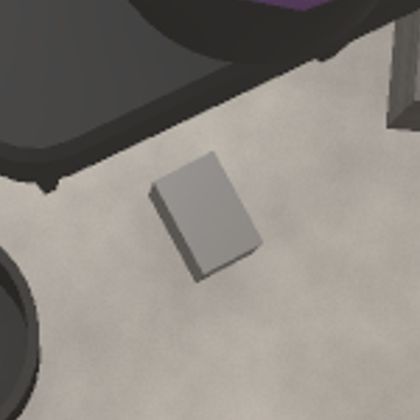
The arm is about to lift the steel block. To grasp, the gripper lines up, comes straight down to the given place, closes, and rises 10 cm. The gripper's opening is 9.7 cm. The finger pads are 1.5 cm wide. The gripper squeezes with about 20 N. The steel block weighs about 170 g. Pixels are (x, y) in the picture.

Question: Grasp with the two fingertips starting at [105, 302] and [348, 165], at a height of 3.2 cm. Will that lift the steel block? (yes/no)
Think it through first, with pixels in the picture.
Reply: Way in: clear.
Between the pads: nothing. They close 0.7 cm short of it.
Answer: no
